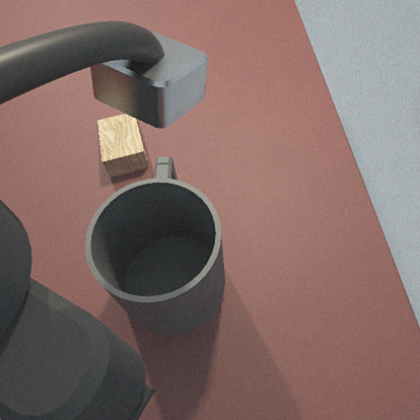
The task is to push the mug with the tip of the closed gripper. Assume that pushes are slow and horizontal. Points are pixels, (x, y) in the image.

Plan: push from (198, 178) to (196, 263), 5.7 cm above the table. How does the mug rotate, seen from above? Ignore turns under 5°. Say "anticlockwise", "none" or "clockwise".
clockwise
